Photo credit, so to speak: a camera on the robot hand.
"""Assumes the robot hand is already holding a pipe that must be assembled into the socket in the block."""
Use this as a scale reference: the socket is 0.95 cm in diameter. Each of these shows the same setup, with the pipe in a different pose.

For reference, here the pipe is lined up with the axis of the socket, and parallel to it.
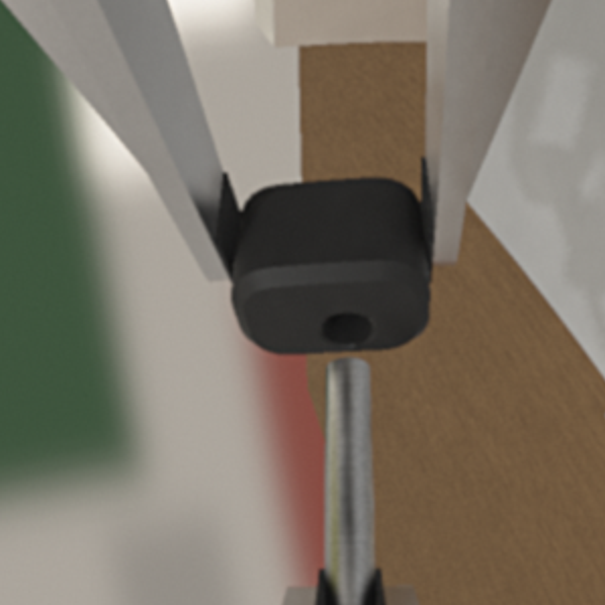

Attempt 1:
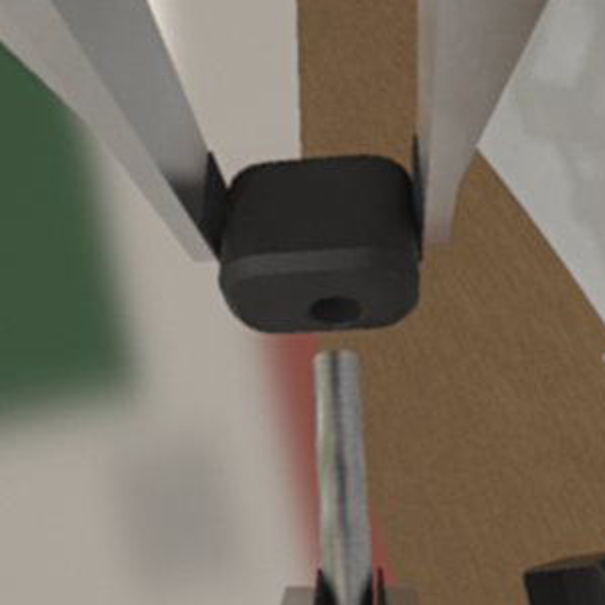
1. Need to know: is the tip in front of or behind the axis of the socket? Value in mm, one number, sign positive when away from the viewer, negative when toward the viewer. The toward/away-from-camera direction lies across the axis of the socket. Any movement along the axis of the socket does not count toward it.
-2.5
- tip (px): [335, 361]
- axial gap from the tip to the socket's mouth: 10.9 mm

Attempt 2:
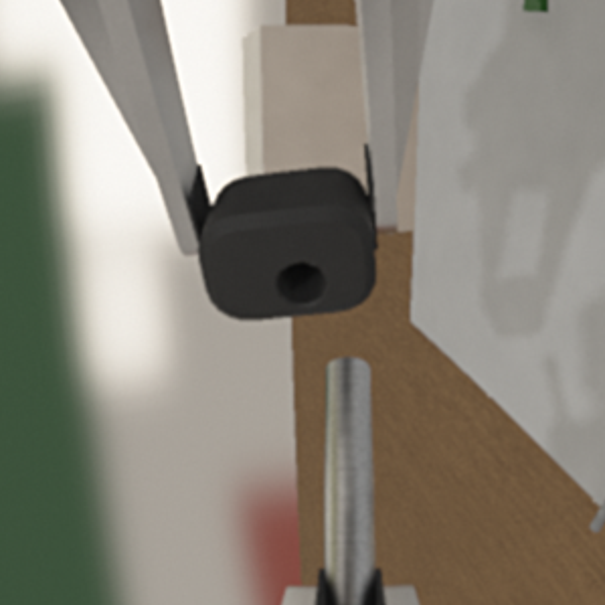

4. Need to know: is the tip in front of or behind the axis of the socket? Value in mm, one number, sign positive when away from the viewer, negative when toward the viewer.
3.4
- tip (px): [347, 369]
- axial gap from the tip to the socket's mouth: 22.9 mm

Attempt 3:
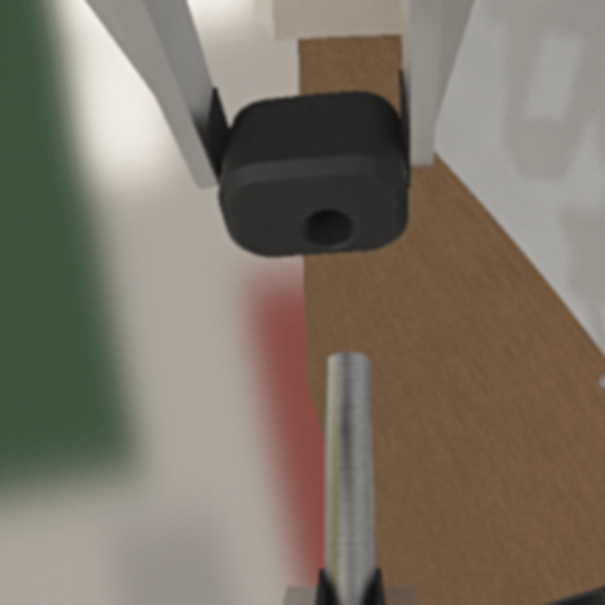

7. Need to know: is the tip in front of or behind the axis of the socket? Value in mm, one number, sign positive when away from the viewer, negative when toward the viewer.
5.3
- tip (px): [348, 364]
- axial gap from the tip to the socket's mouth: 26.6 mm

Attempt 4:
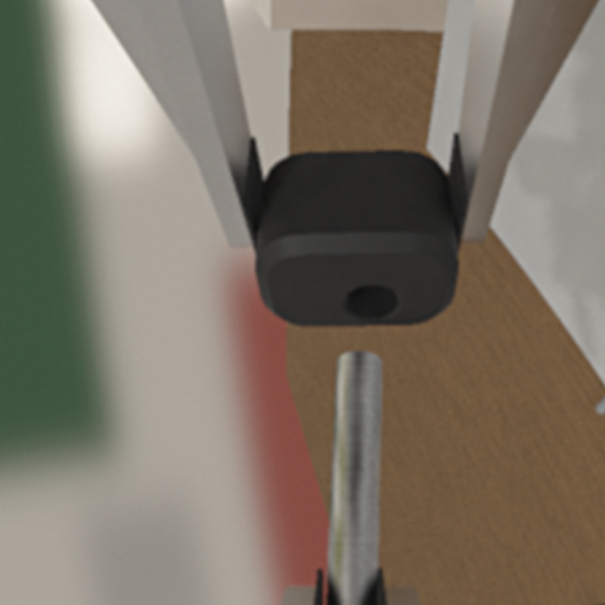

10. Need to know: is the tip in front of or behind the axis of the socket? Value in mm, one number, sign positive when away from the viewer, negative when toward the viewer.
1.4
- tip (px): [359, 362]
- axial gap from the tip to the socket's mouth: 11.3 mm

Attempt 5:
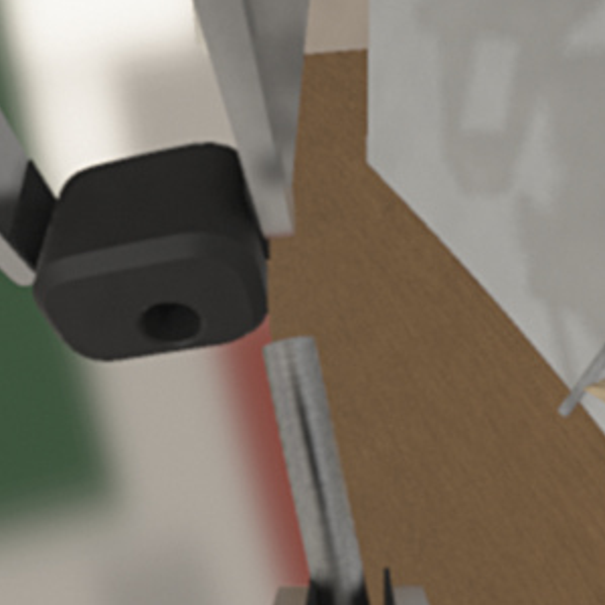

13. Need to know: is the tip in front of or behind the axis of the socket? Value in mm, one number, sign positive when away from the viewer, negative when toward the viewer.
-3.2
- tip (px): [288, 343]
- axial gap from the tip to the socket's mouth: 5.7 mm

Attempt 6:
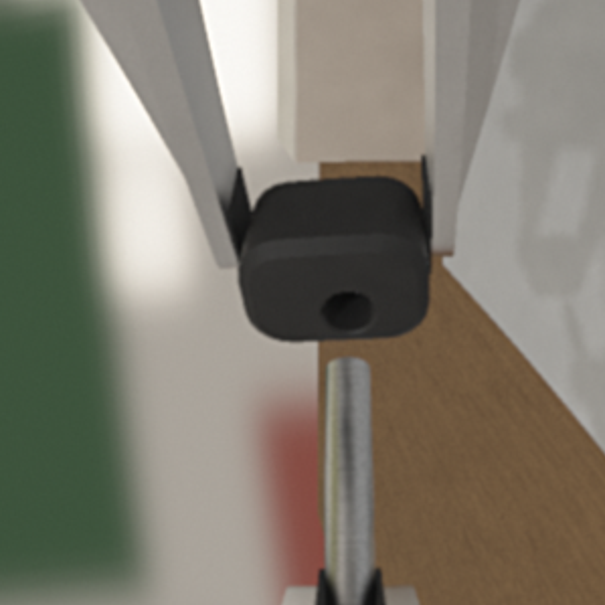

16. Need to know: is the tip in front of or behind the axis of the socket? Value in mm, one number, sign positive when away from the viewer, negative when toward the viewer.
2.0
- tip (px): [347, 369]
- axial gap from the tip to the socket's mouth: 12.6 mm

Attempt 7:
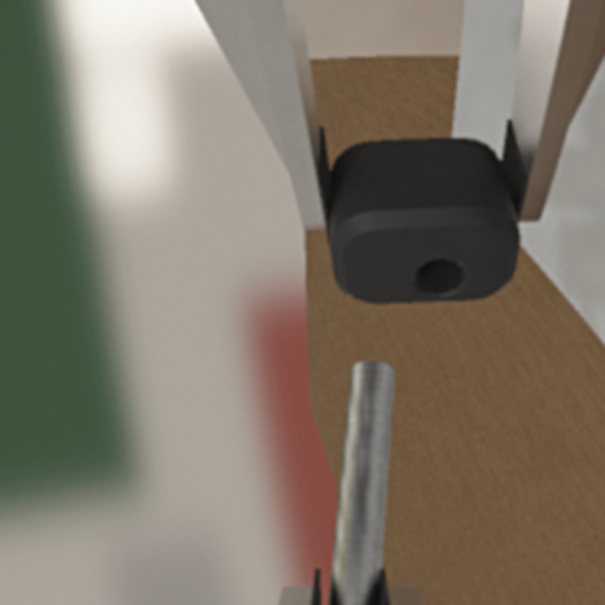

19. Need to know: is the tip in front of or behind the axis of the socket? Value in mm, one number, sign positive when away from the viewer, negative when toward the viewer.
2.4
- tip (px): [372, 373]
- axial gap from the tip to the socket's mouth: 18.5 mm
